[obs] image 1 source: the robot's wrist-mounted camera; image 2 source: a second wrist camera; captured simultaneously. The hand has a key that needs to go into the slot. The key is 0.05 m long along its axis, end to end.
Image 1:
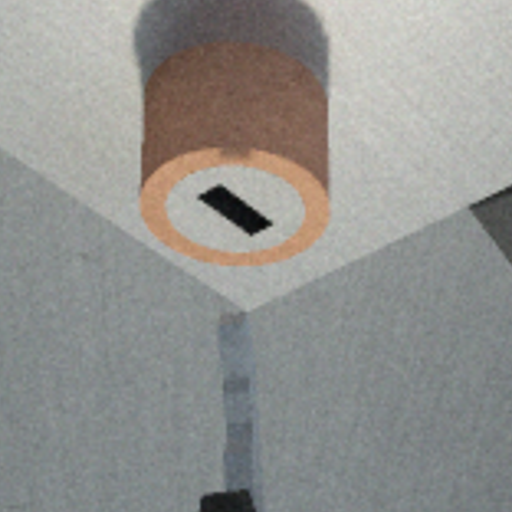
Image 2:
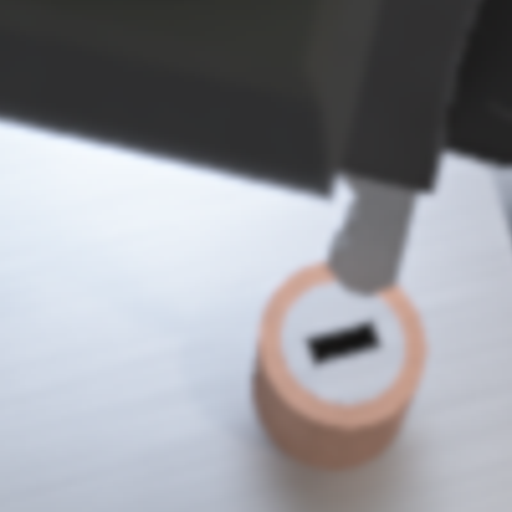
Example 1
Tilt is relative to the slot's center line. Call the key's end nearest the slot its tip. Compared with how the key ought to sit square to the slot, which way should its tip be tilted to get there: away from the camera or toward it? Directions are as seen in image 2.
Away from the camera
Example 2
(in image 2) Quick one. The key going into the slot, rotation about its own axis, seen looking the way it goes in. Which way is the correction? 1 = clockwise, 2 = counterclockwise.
2
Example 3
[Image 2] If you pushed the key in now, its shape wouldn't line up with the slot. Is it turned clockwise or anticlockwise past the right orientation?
It's turned clockwise past it.
